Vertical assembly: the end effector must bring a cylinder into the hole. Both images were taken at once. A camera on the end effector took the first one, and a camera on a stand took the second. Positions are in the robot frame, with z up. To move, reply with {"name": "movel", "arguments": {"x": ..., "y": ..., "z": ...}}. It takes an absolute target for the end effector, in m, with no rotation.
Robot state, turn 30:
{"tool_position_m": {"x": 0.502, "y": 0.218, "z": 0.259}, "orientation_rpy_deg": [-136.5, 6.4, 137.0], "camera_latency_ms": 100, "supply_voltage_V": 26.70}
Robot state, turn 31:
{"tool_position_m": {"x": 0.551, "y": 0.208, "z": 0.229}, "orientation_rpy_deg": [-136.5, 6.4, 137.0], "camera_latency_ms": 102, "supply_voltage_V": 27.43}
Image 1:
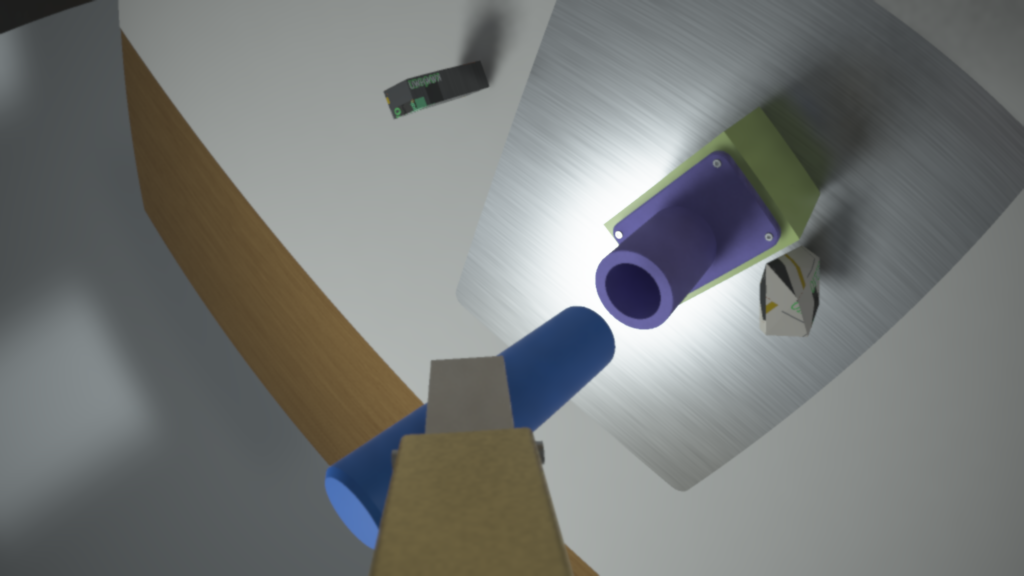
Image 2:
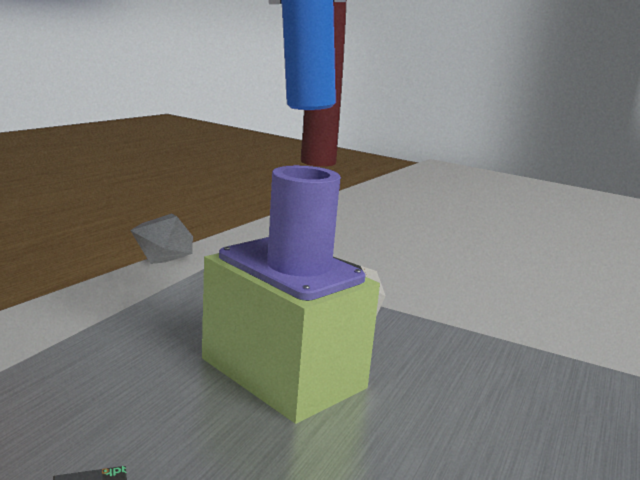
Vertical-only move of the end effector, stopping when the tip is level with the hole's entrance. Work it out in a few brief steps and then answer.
Now at {"x": 0.551, "y": 0.208, "z": 0.229}
Move by {"x": 0.000, "y": 0.000, "z": -0.037}
x: 0.551 + 0.000 = 0.551
y: 0.208 + 0.000 = 0.208
z: 0.229 - 0.037 = 0.192
So: {"name": "movel", "arguments": {"x": 0.551, "y": 0.208, "z": 0.192}}
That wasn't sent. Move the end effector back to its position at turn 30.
{"name": "movel", "arguments": {"x": 0.502, "y": 0.218, "z": 0.259}}
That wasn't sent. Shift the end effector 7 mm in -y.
{"name": "movel", "arguments": {"x": 0.551, "y": 0.201, "z": 0.229}}
